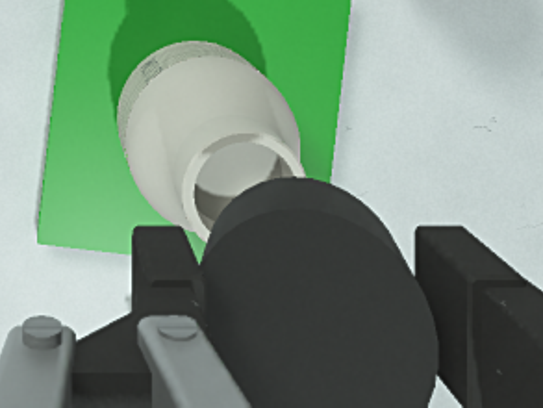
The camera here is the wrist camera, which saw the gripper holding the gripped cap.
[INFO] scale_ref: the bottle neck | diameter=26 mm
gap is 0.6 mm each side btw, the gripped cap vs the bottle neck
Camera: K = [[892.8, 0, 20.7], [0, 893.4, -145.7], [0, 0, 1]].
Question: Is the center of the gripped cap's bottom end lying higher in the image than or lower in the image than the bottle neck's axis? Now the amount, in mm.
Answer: Higher, 0.2 mm
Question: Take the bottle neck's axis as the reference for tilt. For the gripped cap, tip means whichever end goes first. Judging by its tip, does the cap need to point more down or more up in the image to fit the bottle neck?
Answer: up
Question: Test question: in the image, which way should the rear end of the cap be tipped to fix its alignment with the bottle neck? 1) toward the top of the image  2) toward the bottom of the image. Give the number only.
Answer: 2
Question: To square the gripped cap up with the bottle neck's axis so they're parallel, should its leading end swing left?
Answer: Yes
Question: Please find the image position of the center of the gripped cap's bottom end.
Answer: (303, 279)
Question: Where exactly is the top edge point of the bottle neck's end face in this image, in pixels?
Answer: (245, 133)
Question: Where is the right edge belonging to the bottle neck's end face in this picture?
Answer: (306, 194)
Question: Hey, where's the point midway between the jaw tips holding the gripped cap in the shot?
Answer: (298, 287)
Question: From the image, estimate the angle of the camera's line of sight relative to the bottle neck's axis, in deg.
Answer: 24.1°
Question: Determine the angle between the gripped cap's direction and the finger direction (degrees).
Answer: 18.9°
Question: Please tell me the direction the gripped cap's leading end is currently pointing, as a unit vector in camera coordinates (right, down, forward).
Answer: [0.27, 0.18, 0.95]
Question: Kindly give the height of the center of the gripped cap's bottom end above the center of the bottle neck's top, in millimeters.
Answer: 37.8 mm
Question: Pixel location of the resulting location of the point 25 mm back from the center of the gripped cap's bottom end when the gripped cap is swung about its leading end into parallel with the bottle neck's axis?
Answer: (361, 365)
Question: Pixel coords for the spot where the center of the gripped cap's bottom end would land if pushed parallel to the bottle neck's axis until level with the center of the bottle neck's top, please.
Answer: (244, 193)
